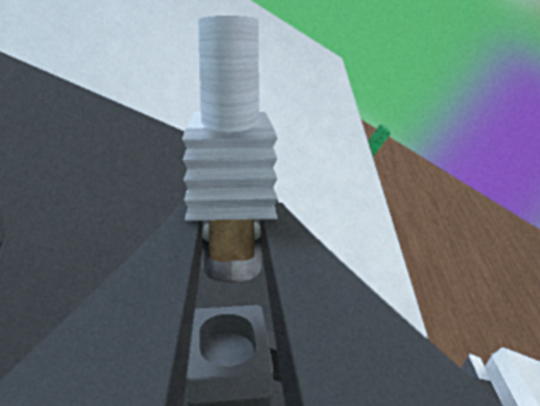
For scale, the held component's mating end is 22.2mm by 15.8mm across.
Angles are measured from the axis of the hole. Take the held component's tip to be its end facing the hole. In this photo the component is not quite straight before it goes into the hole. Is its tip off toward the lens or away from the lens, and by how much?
Toward the lens, 11°

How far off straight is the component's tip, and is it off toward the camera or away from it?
11°, toward the camera

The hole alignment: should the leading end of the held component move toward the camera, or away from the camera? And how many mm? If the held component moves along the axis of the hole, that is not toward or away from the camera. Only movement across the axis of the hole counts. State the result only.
toward, 1.7 mm

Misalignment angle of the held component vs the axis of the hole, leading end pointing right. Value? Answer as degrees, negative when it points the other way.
0
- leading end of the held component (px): [232, 266]
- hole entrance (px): [227, 338]
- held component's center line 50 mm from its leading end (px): [229, 85]
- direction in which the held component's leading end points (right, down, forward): [0.00, 0.98, 0.20]
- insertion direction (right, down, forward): [-0.03, 0.92, 0.39]
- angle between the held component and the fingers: 90°
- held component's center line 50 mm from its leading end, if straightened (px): [231, 92]
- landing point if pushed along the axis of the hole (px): [232, 334]
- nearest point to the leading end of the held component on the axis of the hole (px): [226, 270]
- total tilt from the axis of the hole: 11°
